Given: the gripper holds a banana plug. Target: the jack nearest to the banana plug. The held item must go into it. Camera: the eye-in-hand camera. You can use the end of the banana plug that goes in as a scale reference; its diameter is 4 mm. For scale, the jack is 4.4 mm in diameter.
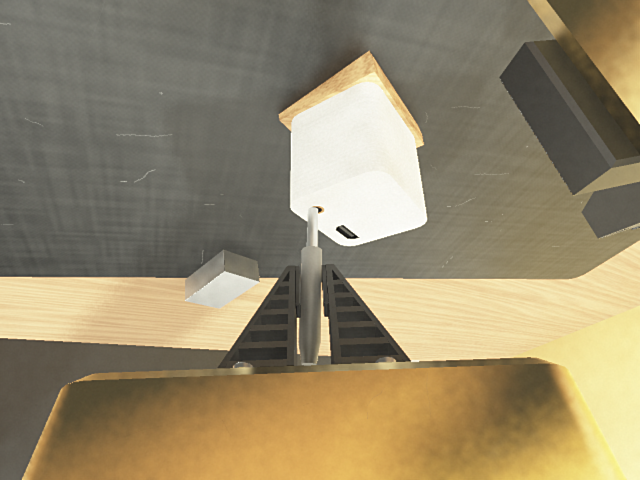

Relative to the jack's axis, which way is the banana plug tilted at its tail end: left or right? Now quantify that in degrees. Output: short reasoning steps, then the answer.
Leading end at (313,208)
50 mm back along its center line: (309,336)
If it were straight, that would be at (314,337)
The difference has a component of 5.3 px left
At about 3.0 px/mm, that's 5.3 / 3.0 = 1.8 mm
Its tail end leans asin(1.8 / 50) = 2° that way, so its leading end points right
Final answer: left, 2°

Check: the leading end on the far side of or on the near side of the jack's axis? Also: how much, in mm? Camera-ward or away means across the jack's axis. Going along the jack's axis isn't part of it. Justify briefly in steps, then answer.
Leading end at (313,208), jack at (316,210)
Gap along the axis ≈ 0.2 mm
Pushed straight in, it lands at (313,208)
Its miss has a component of 1.8 px to the near side
Scale that way ≈ 1.34 px/mm
Offset = 1.8 / 1.34 = 1.3 mm
Final answer: near side, 1.3 mm

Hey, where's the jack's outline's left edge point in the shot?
(310,210)

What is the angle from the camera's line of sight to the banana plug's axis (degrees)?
59°

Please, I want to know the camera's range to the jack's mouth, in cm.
16.4 cm
